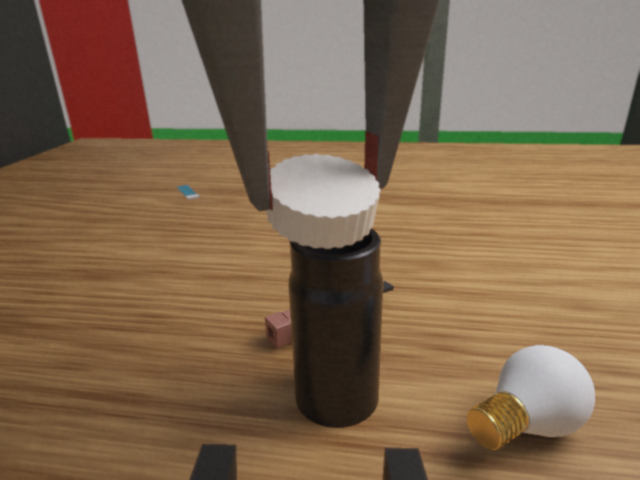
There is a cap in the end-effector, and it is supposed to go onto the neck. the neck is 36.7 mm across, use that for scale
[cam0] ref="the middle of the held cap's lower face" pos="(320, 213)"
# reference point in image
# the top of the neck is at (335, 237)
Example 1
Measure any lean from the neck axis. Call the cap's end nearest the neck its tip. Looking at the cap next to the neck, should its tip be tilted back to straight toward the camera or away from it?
Its tip should be tilted back toward the camera.
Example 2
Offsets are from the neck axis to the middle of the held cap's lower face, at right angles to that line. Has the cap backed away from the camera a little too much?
No
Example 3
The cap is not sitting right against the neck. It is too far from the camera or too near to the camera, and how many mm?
Too near to the camera, by 3.4 mm.
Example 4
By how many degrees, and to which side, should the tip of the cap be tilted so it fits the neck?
7° to the right
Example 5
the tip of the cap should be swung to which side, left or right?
right
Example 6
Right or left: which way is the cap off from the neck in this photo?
It's off to the left.
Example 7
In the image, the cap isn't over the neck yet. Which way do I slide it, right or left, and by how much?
Right, 5.7 mm
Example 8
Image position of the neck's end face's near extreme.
(336, 257)
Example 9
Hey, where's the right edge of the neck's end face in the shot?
(378, 236)
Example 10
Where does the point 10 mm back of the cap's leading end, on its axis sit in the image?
(322, 191)
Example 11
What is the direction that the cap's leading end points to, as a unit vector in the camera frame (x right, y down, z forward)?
[-0.09, 0.76, 0.64]
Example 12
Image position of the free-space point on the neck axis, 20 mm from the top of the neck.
(334, 190)
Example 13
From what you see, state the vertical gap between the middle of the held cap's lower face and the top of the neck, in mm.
12.0
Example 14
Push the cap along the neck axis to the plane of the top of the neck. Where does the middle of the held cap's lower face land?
(320, 241)
